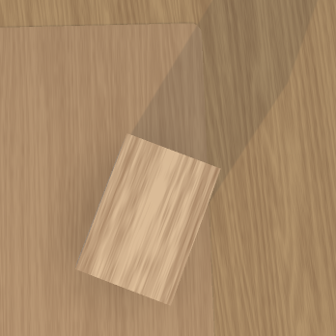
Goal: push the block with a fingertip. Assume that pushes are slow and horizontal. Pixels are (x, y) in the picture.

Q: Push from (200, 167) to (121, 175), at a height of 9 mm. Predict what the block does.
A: It slides, and turns counterclockwise by about 35° (seen from above).
